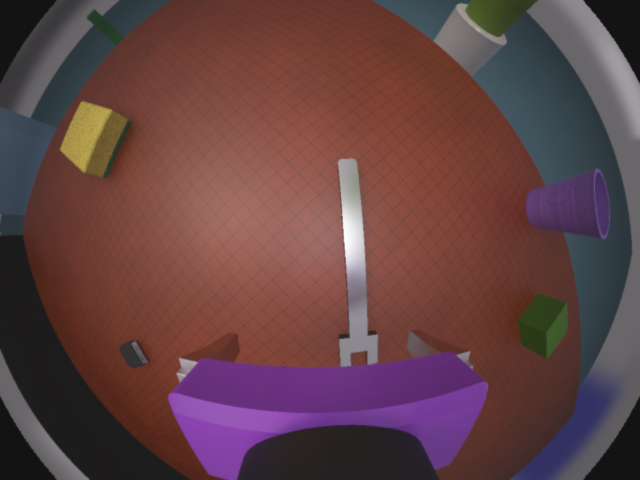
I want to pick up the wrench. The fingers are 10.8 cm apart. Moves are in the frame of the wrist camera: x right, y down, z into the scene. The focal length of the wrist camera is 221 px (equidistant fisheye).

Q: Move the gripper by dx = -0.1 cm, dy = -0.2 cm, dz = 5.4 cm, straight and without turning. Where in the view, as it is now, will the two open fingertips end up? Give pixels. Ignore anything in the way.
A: [258, 313] and [384, 311]

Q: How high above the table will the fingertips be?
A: -0.9 cm

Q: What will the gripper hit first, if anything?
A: The table
